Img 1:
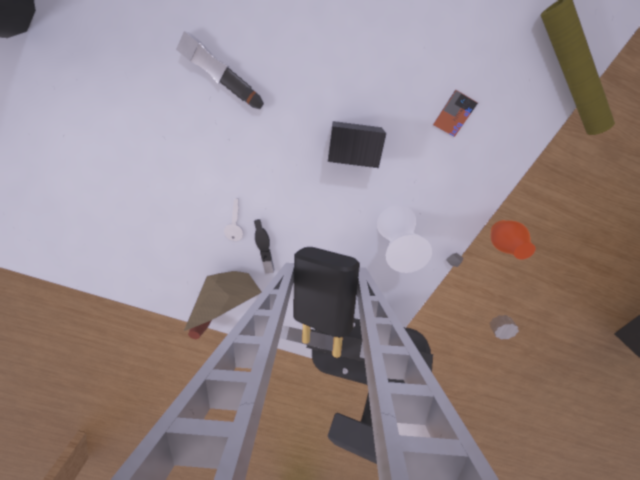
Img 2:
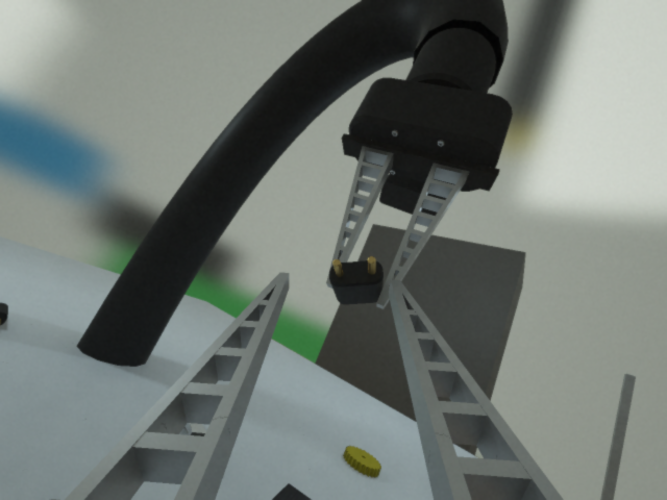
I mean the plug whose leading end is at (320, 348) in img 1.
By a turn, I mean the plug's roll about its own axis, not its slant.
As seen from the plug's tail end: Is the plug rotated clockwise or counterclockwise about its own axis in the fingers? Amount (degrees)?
clockwise, 27 degrees
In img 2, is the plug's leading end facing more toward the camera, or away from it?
toward
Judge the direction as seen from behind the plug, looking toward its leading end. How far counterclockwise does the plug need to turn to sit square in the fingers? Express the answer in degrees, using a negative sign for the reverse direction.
27
